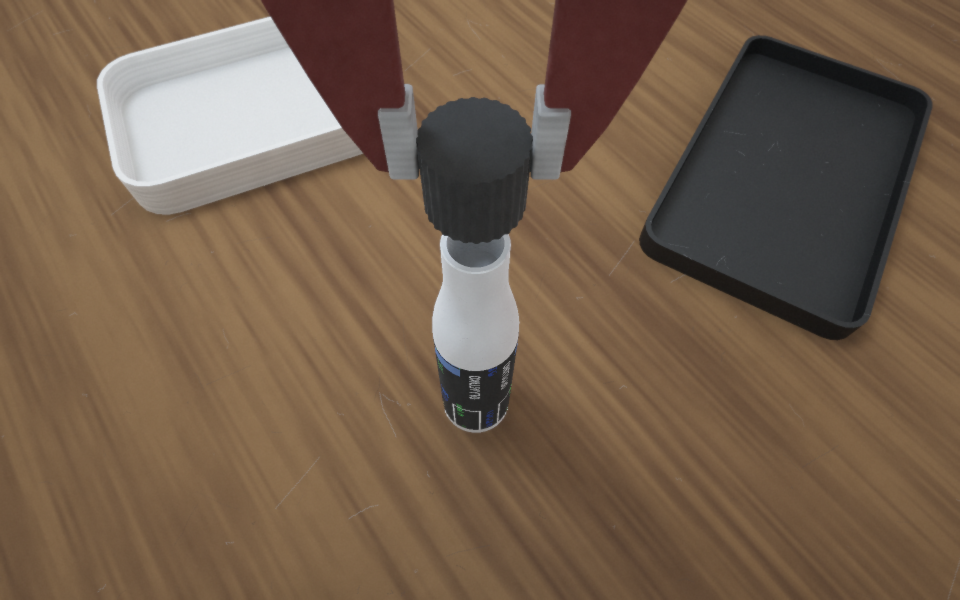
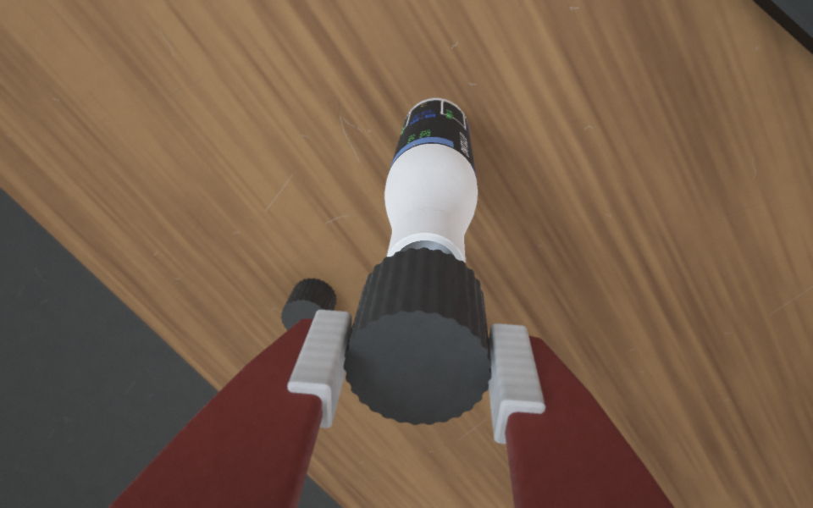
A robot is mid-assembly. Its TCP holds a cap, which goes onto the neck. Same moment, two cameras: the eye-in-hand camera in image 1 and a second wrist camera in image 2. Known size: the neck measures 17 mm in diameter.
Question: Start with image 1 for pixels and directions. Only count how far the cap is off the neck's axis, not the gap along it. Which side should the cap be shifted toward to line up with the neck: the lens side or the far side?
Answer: the lens side
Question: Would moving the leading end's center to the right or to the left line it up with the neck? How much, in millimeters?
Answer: Right, 0.1 mm
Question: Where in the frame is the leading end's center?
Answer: [475, 201]
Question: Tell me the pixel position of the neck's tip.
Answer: [475, 243]
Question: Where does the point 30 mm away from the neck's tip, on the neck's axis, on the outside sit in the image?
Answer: [475, 155]
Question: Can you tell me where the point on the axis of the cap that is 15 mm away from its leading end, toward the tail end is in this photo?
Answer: [474, 153]
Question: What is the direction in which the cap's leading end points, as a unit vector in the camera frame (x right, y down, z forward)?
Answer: [0.00, 0.48, 0.88]
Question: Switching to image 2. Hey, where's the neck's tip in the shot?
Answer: [425, 269]
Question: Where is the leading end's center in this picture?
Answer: [422, 301]
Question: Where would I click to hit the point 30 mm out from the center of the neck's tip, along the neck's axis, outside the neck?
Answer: [418, 364]
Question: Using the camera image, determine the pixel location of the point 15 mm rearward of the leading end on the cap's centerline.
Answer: [418, 353]
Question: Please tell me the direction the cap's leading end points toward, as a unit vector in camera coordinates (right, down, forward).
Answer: [0.07, -0.47, 0.88]
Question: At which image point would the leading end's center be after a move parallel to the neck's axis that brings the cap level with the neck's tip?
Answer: [425, 263]
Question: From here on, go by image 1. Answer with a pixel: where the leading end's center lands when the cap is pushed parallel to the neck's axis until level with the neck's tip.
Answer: [475, 238]
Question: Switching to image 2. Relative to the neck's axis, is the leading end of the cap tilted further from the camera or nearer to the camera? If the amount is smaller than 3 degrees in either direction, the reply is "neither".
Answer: neither
